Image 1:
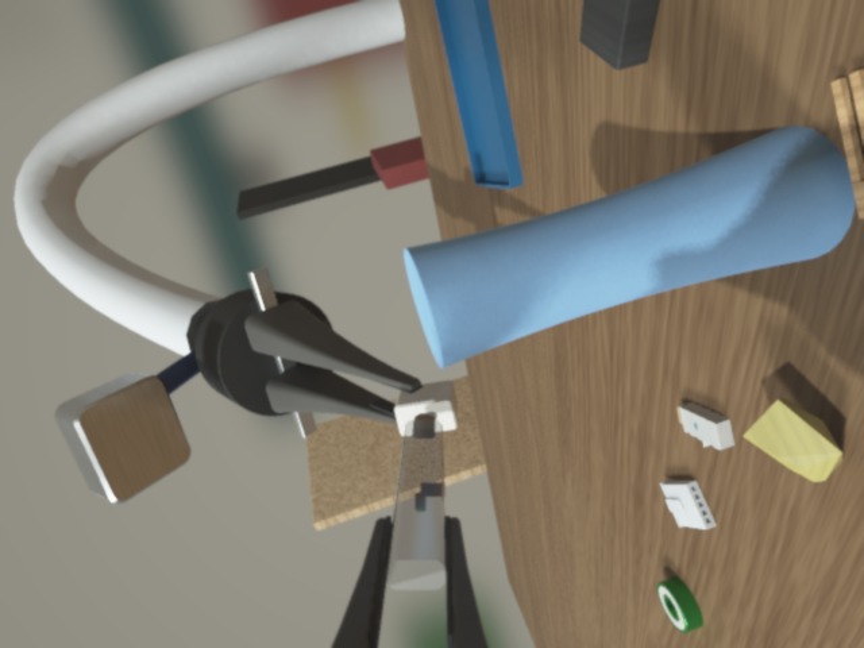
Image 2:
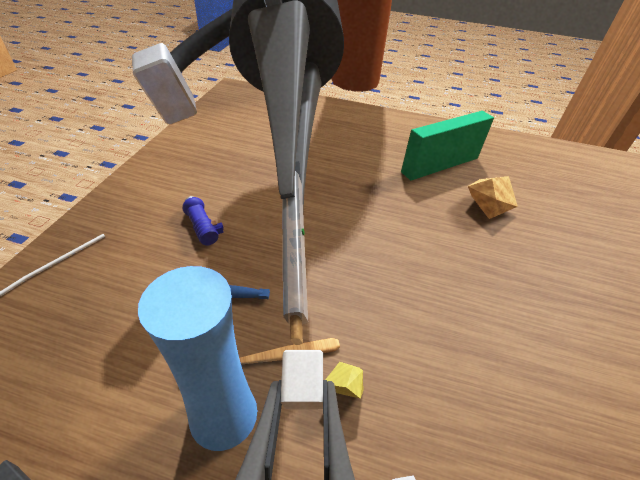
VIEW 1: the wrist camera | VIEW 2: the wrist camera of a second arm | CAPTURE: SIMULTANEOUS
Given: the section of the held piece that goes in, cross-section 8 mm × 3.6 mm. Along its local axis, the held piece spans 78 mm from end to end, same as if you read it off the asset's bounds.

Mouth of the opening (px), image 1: [426, 417]
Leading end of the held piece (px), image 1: [424, 419]
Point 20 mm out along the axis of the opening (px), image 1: [422, 446]
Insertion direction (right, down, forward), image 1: [0.07, -0.33, 0.94]
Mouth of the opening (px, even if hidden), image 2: [302, 357]
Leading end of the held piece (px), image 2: [296, 341]
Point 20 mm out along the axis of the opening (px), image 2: [303, 303]
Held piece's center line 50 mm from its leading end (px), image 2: [293, 228]
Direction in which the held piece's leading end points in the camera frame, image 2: [0.06, 0.83, -0.55]
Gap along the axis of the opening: 5.5 mm
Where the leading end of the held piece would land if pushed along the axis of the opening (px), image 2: [296, 357]
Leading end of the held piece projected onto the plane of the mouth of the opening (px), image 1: [425, 411]
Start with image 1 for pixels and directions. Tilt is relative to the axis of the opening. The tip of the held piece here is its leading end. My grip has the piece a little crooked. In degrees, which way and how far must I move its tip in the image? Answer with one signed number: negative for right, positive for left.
-3°
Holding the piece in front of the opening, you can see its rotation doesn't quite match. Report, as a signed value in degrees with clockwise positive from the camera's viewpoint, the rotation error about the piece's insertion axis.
+11 degrees
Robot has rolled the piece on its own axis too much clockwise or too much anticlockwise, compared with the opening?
clockwise
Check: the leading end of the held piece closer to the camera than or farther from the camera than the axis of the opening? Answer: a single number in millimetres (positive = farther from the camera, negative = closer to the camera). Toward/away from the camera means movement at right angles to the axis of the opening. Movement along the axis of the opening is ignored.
-2.2
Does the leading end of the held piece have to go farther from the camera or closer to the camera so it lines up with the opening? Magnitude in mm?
Farther, 2.2 mm
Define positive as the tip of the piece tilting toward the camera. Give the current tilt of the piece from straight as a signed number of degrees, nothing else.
-5
